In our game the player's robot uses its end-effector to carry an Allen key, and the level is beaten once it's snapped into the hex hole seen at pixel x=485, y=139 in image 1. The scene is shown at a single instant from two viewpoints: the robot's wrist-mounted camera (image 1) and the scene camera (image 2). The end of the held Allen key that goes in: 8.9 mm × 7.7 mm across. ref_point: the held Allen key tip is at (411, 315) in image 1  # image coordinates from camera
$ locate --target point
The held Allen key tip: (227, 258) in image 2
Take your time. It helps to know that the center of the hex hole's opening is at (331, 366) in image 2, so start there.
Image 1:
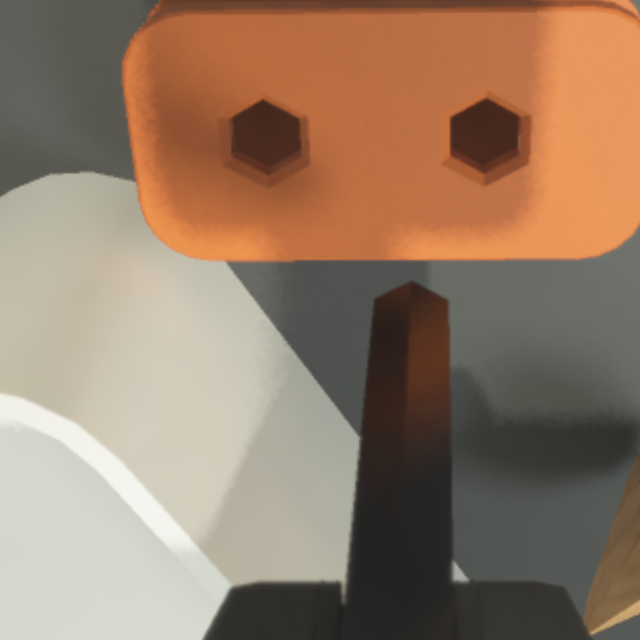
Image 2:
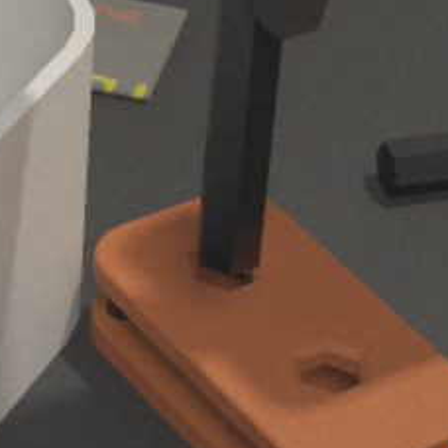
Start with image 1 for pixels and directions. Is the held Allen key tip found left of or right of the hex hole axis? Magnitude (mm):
left, 9.0 mm
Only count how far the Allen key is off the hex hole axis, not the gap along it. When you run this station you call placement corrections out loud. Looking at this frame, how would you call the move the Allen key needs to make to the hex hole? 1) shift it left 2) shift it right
2
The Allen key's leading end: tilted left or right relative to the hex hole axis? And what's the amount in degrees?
right, 1 deg
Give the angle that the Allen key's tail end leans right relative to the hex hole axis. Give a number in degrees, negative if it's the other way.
-1
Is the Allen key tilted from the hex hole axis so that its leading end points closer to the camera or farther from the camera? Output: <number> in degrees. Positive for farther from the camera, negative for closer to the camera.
1
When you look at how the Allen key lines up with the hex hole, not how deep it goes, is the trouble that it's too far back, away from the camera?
Yes
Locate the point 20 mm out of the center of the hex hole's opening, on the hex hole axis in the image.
(496, 218)
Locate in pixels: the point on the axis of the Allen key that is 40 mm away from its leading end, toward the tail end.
(400, 584)
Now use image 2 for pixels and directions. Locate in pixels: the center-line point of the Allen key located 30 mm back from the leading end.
(246, 61)
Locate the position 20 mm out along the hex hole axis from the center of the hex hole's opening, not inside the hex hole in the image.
(346, 246)
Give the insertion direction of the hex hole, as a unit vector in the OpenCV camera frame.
[-0.09, 0.80, 0.60]
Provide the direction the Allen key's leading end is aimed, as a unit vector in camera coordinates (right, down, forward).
[-0.09, 0.81, 0.58]
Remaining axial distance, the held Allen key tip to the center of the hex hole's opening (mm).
17.2 mm
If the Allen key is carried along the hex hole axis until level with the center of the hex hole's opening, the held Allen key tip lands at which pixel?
(218, 361)
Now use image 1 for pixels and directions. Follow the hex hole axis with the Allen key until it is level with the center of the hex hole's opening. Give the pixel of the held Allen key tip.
(411, 240)
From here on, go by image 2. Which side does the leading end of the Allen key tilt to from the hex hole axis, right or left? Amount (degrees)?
0 deg
